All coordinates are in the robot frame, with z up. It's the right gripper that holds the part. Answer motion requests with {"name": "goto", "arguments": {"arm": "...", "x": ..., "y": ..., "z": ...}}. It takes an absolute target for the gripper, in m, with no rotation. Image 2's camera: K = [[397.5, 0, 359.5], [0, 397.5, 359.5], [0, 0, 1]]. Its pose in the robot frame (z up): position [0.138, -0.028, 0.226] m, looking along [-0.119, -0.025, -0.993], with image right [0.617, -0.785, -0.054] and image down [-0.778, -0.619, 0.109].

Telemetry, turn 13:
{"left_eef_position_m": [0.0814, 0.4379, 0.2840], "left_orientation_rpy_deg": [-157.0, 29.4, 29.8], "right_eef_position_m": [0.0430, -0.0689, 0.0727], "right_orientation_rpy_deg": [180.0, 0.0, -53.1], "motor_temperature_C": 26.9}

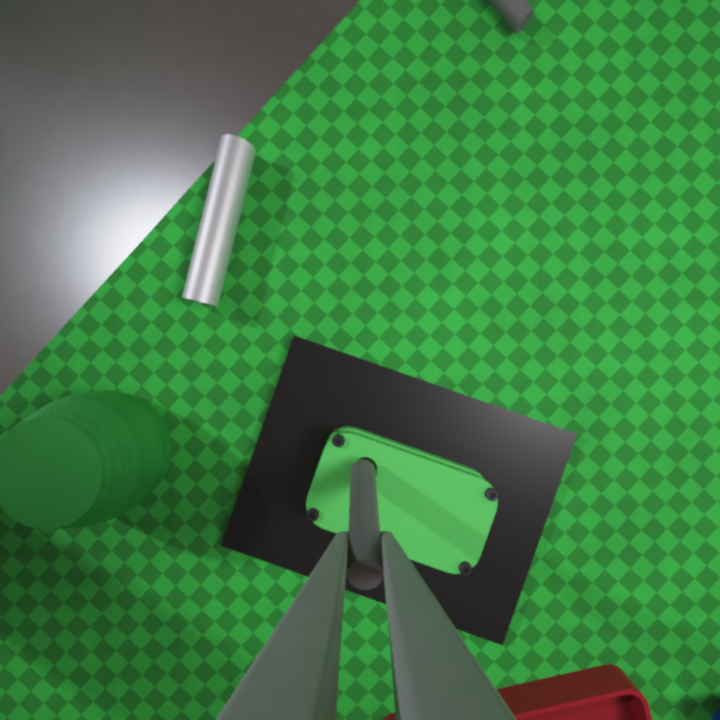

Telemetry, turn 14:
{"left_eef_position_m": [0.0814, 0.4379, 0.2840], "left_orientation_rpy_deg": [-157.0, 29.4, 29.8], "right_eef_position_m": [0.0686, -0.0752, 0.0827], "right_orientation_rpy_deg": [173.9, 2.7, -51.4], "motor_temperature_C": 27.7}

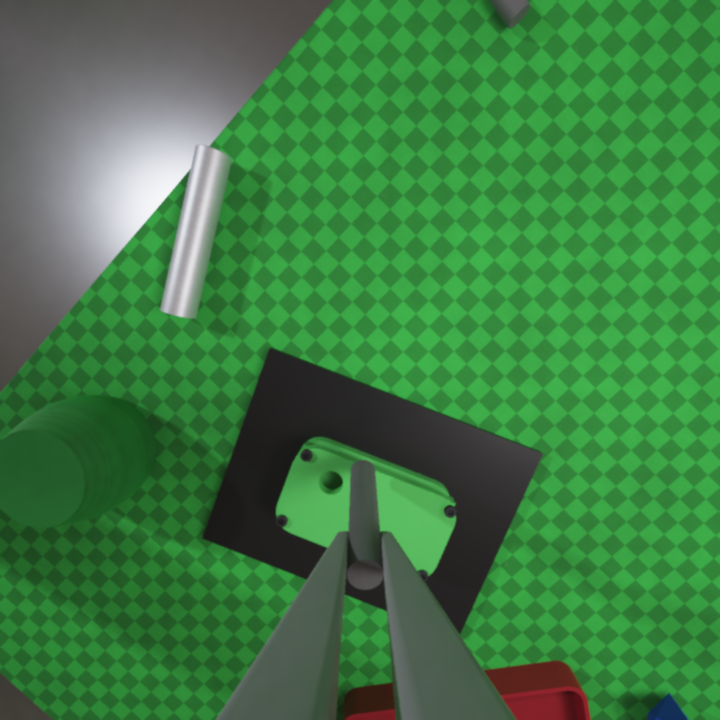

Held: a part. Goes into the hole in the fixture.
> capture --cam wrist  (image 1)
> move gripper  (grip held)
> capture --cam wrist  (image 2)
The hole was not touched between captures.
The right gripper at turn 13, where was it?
[0.0430, -0.0689, 0.0727]
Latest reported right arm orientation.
[173.9, 2.7, -51.4]
